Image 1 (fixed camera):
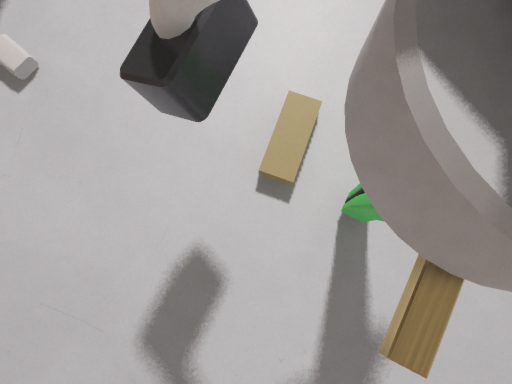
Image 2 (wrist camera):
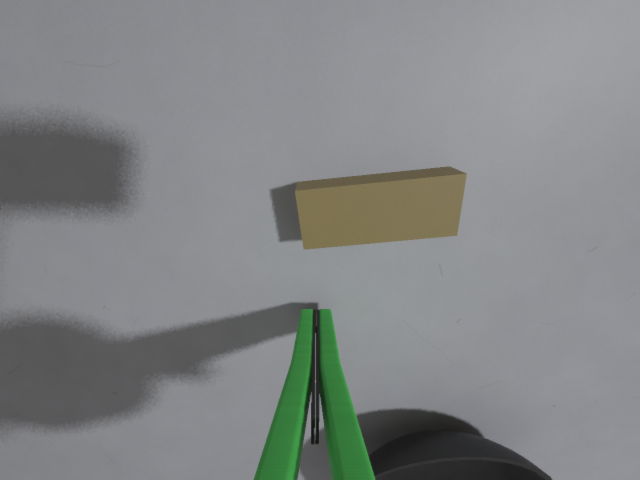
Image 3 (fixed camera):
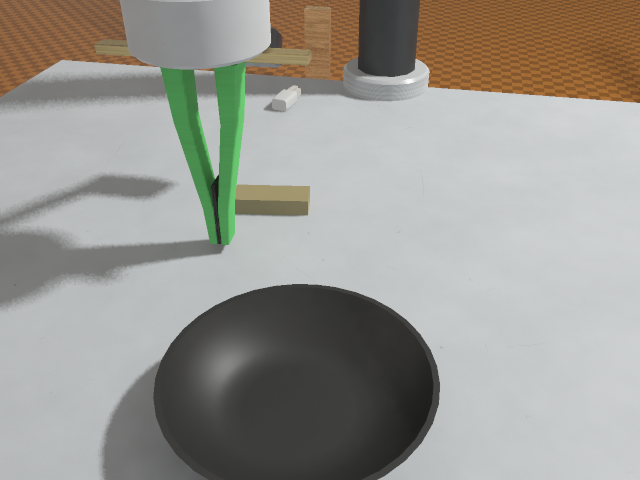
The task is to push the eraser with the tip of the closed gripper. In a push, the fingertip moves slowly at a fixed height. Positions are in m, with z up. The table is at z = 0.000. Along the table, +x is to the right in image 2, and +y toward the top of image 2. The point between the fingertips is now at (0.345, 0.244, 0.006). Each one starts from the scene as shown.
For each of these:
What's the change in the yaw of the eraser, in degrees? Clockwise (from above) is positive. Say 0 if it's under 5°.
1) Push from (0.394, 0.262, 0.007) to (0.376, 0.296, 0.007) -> -22
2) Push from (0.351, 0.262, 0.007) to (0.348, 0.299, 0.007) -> 35
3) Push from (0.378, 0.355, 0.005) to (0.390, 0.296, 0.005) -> 37
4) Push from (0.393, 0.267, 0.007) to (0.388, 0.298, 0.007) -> -26
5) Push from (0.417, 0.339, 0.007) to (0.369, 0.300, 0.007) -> 23
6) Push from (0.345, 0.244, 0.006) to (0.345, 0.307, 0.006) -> 46
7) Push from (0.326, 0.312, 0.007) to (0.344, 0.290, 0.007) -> -22
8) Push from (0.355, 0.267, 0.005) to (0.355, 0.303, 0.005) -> 39
